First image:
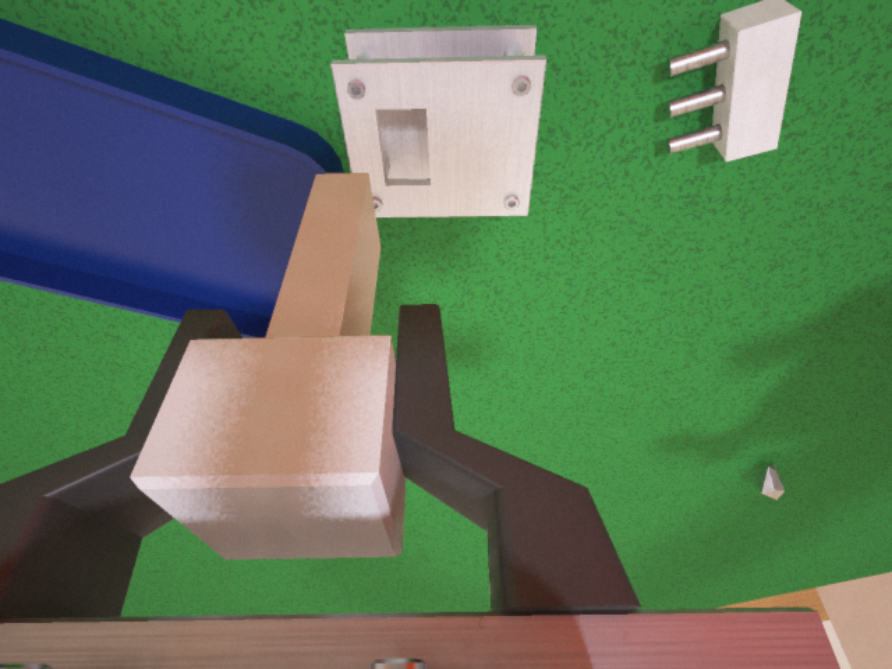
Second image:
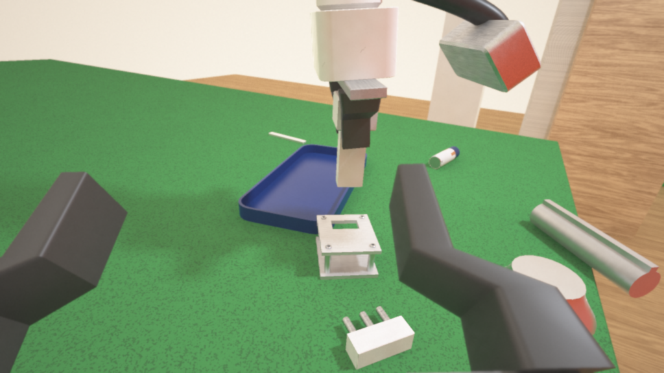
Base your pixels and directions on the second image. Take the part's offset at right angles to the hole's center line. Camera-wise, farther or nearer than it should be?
Farther
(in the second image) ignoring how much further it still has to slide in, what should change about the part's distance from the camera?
make it closer
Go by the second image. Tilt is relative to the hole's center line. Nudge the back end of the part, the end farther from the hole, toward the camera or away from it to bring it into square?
Away from it
